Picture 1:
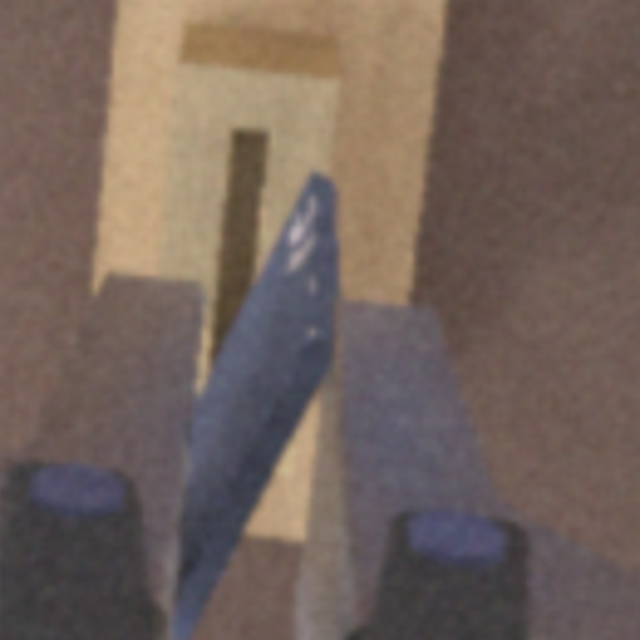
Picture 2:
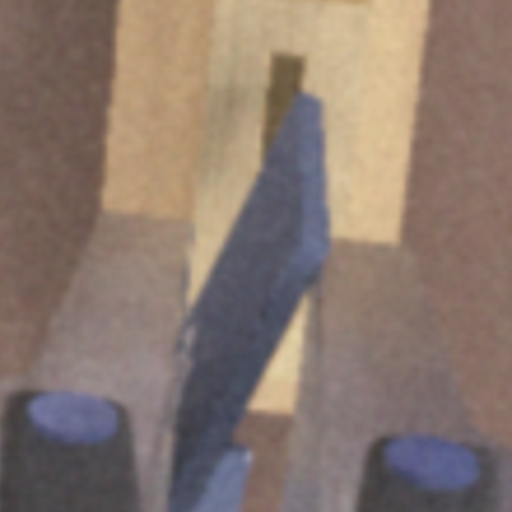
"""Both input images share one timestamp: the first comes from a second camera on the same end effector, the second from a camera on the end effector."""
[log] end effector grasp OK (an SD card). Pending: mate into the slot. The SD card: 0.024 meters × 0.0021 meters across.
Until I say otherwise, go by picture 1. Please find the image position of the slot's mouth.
[236, 274]
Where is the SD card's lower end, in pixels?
[258, 303]
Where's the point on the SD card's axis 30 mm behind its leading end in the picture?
[248, 477]
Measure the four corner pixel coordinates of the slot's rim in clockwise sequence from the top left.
[232, 128], [270, 132], [240, 415], [204, 411]
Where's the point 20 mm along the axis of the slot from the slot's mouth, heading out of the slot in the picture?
[228, 374]
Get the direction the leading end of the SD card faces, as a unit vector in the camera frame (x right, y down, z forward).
[0.12, -0.24, 0.96]
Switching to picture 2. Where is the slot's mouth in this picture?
[272, 191]
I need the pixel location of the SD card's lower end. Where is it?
[249, 216]
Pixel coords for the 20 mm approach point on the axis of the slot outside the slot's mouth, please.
[271, 284]
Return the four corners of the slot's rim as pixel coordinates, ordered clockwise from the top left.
[270, 52], [305, 56], [275, 326], [240, 322]
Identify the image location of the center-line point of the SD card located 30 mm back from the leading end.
[241, 376]
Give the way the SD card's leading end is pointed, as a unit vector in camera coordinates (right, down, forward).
[0.12, -0.24, 0.96]
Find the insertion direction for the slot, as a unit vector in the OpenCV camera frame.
[0.12, -0.24, 0.96]
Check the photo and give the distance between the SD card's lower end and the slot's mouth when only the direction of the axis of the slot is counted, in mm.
6 mm
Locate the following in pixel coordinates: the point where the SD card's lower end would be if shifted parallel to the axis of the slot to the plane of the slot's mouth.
[250, 190]
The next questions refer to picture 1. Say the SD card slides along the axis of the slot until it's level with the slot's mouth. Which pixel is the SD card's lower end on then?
[259, 275]
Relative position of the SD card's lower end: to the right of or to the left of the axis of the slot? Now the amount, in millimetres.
Right, 2 mm
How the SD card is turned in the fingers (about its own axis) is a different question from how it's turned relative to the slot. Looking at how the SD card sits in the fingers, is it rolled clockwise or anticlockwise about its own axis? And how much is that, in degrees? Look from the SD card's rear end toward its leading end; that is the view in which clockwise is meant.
Clockwise, 19 degrees
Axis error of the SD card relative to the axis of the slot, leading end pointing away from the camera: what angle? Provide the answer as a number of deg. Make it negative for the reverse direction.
0
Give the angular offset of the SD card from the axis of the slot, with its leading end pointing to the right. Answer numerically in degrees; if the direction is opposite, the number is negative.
0
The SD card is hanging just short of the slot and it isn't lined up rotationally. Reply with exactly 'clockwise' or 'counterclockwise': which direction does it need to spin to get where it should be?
counterclockwise
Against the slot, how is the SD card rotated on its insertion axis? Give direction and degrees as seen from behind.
Clockwise 19°
